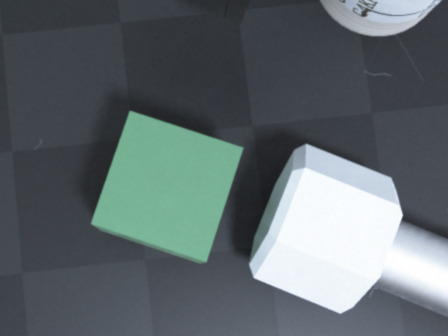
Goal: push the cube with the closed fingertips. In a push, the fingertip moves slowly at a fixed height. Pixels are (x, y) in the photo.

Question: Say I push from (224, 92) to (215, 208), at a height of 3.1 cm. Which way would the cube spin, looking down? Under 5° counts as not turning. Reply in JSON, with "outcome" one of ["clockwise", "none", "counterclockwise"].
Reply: {"outcome": "clockwise"}
